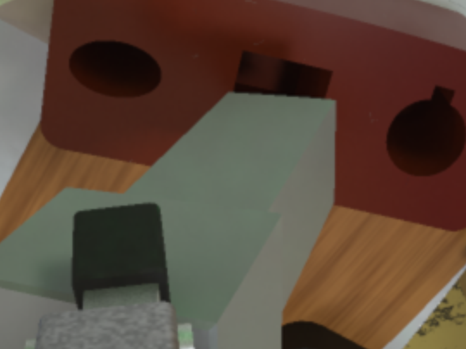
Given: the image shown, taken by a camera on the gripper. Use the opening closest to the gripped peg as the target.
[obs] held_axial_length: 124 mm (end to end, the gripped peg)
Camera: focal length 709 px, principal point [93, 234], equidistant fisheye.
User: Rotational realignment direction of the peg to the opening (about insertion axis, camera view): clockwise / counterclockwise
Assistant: clockwise
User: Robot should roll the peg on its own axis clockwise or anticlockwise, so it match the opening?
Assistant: clockwise
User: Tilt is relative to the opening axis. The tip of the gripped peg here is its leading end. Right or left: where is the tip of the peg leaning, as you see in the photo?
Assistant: right
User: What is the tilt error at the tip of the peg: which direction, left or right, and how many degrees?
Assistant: Right, 18.7°
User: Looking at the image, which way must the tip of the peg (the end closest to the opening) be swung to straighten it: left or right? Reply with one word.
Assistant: left
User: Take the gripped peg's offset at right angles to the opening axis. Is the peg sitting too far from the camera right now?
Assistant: No
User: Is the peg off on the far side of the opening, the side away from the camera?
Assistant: No
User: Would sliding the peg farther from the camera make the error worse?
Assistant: No
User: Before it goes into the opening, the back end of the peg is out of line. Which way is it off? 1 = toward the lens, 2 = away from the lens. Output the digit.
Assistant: 1
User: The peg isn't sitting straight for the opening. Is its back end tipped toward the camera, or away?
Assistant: Toward
